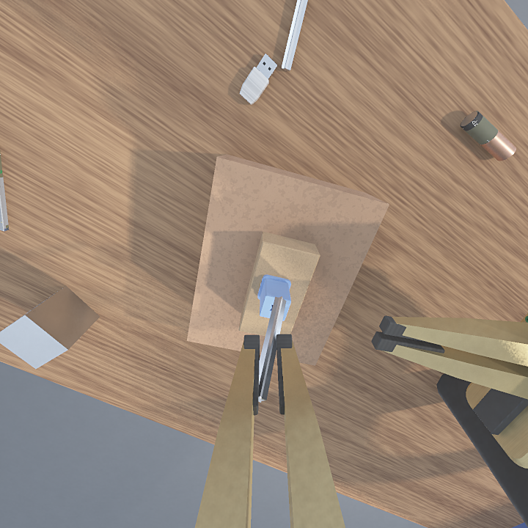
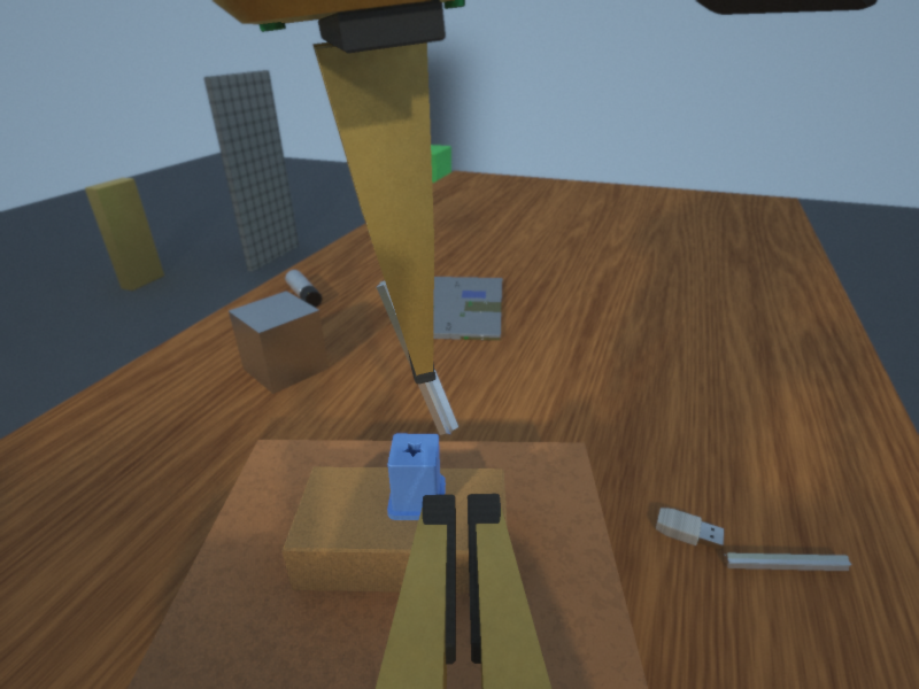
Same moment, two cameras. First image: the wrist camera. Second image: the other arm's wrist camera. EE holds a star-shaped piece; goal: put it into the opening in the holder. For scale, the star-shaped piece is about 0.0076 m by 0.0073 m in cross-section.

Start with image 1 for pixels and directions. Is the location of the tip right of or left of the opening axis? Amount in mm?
Right, 3.8 mm
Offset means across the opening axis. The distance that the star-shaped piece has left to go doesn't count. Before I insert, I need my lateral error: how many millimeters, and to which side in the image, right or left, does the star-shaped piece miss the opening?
3.8 mm, right
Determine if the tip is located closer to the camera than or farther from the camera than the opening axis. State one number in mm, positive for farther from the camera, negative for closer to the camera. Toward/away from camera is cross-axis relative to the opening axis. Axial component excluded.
-13.1
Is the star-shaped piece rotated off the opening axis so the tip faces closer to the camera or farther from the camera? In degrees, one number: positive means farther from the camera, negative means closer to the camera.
-16
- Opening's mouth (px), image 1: (275, 308)
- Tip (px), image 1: (280, 299)
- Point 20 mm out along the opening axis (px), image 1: (276, 327)
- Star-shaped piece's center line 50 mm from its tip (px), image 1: (263, 375)
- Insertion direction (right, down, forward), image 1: [0.00, -0.42, 0.91]
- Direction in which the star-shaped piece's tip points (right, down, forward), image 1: [0.21, -0.65, 0.73]
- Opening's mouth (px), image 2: (413, 448)
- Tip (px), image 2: (448, 430)
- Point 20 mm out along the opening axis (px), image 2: (410, 407)
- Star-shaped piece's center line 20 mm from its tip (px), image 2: (430, 385)
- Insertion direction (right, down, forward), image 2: [0.01, 0.86, 0.51]
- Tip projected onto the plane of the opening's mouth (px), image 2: (449, 448)
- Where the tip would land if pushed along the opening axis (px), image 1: (279, 292)
